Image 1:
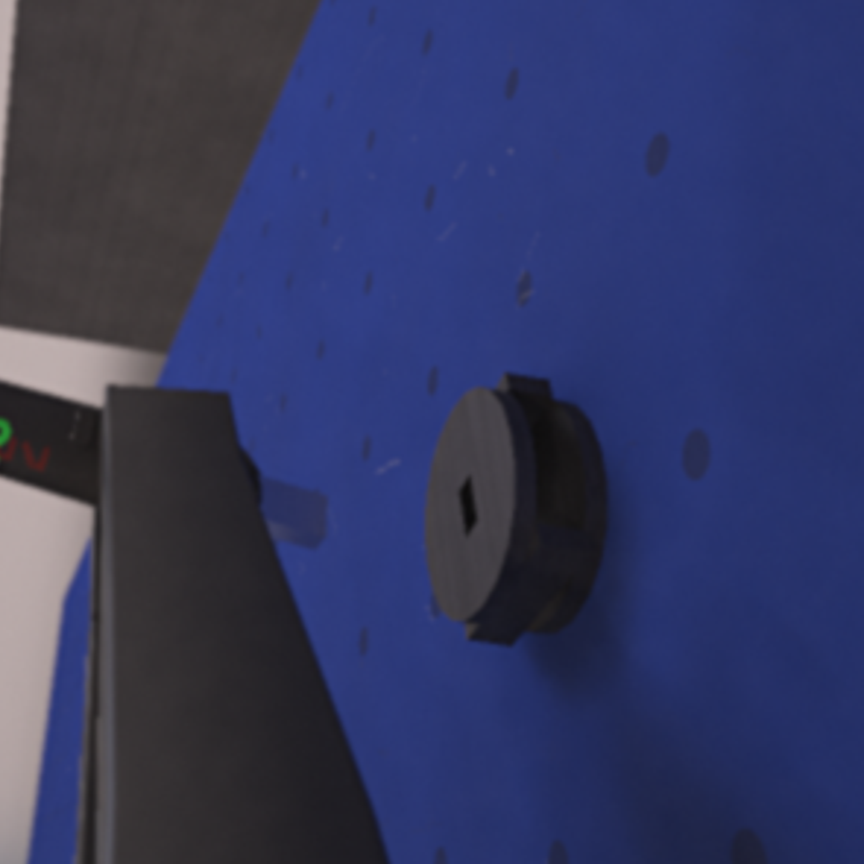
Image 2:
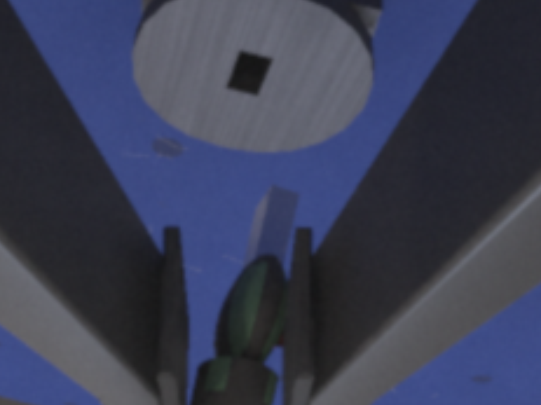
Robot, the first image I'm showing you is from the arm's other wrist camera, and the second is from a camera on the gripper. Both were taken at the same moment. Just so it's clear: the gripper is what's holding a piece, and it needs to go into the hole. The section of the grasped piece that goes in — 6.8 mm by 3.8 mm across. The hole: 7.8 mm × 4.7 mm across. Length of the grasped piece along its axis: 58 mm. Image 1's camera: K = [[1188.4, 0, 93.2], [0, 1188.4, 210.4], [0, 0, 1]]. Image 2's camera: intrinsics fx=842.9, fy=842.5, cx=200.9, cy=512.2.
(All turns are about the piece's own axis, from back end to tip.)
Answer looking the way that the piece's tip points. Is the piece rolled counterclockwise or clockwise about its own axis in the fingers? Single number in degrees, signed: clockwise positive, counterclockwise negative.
+15.2
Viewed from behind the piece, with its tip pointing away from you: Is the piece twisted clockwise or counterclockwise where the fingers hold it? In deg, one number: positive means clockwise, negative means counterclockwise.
+15.2
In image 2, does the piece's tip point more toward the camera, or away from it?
Away
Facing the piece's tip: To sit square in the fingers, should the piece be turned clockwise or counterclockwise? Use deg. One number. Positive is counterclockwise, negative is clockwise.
-15.2
